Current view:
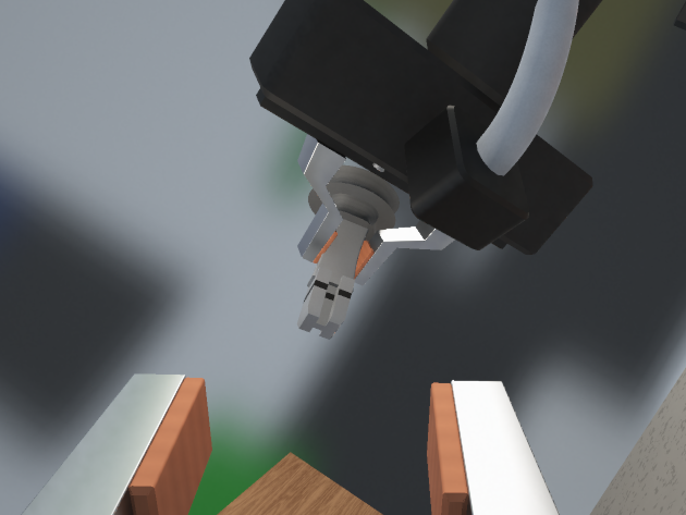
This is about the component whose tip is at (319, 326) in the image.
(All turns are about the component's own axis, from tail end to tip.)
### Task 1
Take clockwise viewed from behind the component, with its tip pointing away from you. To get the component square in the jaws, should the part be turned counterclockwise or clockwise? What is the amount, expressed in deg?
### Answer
19° counterclockwise
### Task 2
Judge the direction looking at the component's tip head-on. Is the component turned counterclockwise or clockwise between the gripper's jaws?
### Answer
counterclockwise
